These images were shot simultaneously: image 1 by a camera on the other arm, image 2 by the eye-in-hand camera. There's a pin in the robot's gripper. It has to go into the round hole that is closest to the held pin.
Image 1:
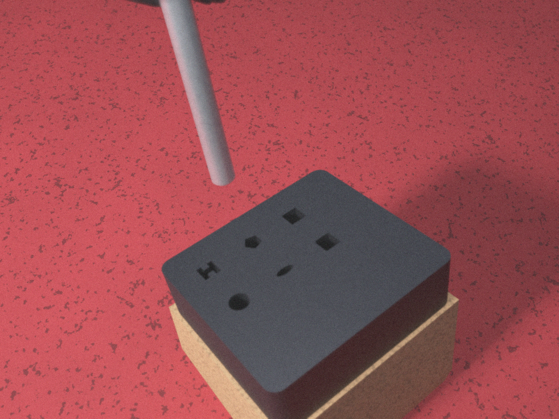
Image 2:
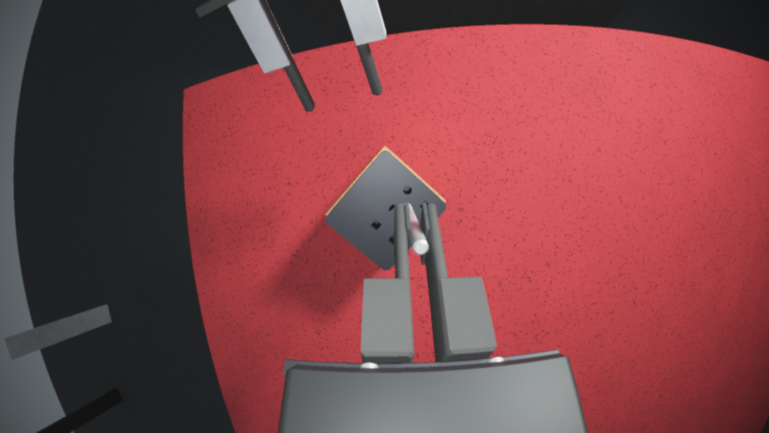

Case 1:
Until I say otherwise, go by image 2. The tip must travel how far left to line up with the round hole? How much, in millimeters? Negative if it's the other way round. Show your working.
Tip at [406, 207], round hole at [407, 190]
Gap along the axis ≈ 41.9 mm
Pushed straight in, it lands at [402, 195]
Its miss has a component of 5.3 px left
Scale that way ≈ 1.44 px/mm
Offset = 5.3 / 1.44 = 3.7 mm
Final answer: -3.7

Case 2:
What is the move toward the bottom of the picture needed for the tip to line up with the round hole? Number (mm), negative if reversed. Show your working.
Tip at [406, 207], round hole at [407, 190]
Gap along the axis ≈ 41.9 mm
Pushed straight in, it lands at [402, 195]
Its miss has a component of 5.1 px toward the bottom of the picture
Scale that way ≈ 1.42 px/mm
Offset = 5.1 / 1.42 = 3.6 mm
Final answer: -3.6
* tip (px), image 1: [224, 180]
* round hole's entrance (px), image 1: [239, 301]
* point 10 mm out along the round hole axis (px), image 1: [232, 278]
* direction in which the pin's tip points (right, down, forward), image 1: [0.14, 0.74, 0.66]
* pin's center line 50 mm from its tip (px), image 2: [414, 230]
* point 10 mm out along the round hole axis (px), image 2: [408, 192]
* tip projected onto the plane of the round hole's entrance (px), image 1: [254, 292]

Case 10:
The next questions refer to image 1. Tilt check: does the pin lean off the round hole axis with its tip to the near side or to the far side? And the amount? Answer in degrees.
0 deg
